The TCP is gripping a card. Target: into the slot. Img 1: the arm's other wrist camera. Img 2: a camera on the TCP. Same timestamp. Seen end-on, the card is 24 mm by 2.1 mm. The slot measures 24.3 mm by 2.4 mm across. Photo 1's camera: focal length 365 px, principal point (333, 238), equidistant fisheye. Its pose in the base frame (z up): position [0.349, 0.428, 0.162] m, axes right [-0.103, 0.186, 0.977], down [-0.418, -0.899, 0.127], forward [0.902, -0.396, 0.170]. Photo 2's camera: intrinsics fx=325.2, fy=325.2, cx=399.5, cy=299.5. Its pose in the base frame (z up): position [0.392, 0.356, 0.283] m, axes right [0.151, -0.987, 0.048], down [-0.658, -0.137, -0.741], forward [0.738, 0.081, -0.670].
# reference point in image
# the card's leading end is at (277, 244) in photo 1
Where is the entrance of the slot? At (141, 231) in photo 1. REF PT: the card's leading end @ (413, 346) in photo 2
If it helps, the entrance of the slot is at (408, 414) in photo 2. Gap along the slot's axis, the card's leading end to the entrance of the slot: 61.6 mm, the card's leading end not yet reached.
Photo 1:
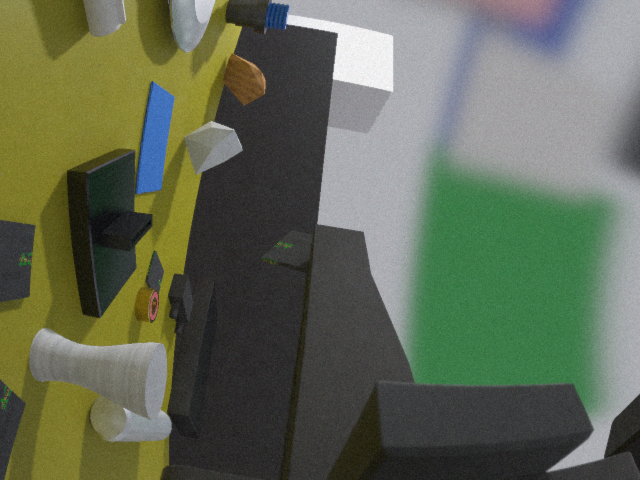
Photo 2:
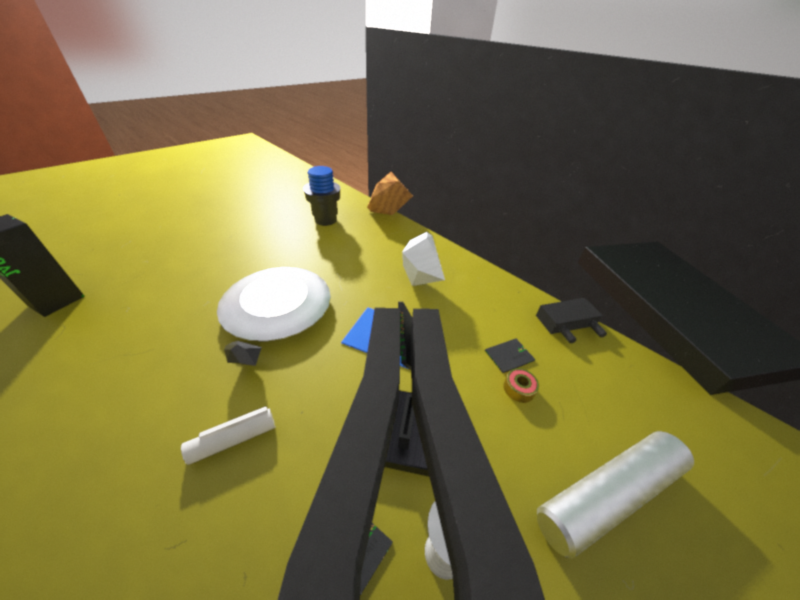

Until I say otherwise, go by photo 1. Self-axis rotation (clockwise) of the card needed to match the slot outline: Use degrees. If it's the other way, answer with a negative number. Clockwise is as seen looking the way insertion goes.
11
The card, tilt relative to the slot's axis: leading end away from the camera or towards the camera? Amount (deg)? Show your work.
If it were straight, the card would be seen about 91° from end-on
It's seen about 59° from end-on
Its rear end leans 91 - 59 = 32° towards the camera, so its leading end points away from the camera
Answer: away, 32°
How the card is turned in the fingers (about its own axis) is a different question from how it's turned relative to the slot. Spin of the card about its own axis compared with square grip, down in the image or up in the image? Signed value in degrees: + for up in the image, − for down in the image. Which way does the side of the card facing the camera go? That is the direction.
-3
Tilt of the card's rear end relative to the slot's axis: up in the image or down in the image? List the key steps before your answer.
Leading end at (277, 244)
10 mm back along its center line: (297, 249)
If it were straight, that would be at (300, 247)
The difference has a component of 2.2 px down in the image
At about 2.34 px/mm, that's 2.2 / 2.34 = 0.9 mm
Its rear end leans asin(0.9 / 10) = 5° that way, so its leading end points up in the image
Answer: down
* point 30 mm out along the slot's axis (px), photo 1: (205, 240)
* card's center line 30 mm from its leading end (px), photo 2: (402, 332)
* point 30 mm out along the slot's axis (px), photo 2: (412, 386)
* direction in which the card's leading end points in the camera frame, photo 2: [0.18, 0.31, 0.93]
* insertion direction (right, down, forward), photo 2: [-0.05, 0.74, 0.67]
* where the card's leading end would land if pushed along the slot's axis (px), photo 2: (406, 412)
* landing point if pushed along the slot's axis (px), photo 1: (142, 227)
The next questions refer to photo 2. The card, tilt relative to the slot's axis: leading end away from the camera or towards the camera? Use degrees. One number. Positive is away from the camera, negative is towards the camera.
31
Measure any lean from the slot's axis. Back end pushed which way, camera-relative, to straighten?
Away from the camera.
